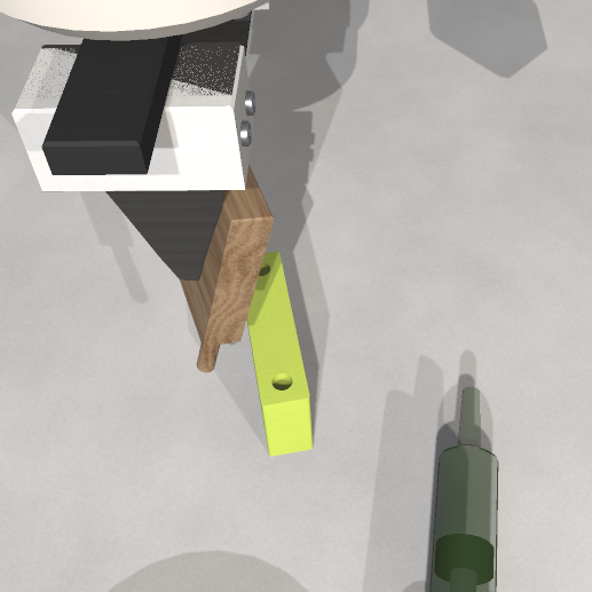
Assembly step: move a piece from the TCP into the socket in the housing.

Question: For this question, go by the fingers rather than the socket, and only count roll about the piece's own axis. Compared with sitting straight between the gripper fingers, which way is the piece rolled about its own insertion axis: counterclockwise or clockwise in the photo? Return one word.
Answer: counterclockwise

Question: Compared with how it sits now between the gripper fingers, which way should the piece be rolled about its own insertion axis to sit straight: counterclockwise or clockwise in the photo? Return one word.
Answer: clockwise

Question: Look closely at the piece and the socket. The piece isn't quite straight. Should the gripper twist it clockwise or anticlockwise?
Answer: clockwise

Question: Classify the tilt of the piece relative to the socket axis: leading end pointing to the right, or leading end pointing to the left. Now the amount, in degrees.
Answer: left, 15.2°

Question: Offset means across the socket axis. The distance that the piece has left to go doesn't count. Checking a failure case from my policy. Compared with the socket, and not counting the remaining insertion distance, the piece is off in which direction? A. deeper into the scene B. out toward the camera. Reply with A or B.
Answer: A

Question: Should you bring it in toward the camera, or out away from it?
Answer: In toward the camera

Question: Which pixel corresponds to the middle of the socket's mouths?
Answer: x=271, y=322

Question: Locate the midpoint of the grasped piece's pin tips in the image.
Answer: x=185, y=308

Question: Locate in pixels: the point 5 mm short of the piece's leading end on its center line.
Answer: x=187, y=294

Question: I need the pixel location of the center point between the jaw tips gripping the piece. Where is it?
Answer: x=205, y=211

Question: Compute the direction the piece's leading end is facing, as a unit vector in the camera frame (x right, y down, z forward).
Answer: [-0.24, 0.66, 0.71]

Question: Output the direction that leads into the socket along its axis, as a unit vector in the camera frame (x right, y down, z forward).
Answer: [0.02, 0.66, 0.75]

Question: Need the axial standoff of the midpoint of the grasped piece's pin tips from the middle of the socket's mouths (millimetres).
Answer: 2.8 mm

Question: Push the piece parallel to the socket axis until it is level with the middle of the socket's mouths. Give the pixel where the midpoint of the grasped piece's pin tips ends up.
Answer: x=187, y=315

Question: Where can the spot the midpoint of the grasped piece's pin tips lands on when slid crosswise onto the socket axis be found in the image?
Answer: x=270, y=315
